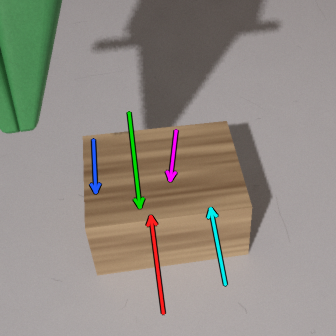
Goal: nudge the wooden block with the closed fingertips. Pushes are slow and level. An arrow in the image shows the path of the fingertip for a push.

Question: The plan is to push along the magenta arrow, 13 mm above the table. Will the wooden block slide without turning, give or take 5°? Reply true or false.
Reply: true
